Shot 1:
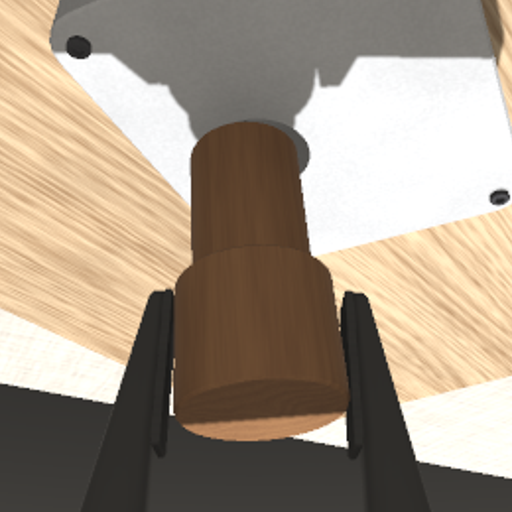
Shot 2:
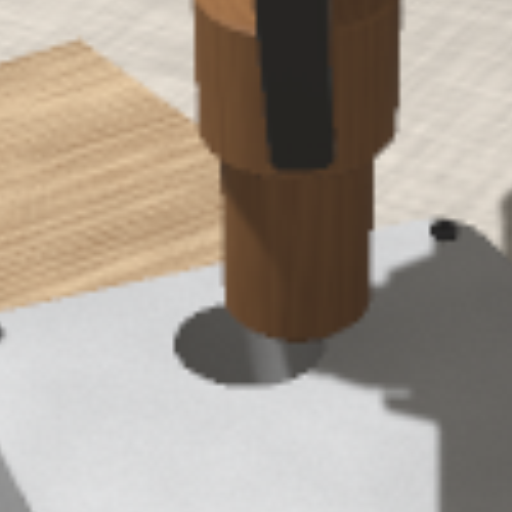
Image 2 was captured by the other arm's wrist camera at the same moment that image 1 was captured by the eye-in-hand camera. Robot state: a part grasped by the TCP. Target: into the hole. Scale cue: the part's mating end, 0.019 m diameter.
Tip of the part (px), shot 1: (243, 152)
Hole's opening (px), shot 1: (257, 156)
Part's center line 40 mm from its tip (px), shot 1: (258, 358)
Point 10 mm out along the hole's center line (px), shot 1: (257, 197)
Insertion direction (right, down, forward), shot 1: [0.01, -0.81, 0.59]
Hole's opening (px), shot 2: (249, 342)
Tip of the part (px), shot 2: (297, 305)
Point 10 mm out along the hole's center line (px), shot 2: (249, 279)
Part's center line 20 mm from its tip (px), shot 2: (297, 179)
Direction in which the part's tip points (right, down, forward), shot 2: [0.05, 0.79, 0.61]
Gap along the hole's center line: 4.5 mm
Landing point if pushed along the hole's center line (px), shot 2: (297, 333)
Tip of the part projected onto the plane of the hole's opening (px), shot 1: (244, 133)

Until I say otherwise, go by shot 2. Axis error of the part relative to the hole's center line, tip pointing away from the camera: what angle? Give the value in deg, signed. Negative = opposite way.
4.4

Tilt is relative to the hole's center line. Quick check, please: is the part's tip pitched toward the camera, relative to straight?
No

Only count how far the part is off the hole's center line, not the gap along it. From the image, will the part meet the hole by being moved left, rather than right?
Yes

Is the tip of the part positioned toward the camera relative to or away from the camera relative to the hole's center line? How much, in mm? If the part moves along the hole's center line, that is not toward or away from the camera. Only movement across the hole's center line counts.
Away, 2.2 mm

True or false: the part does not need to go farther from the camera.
True
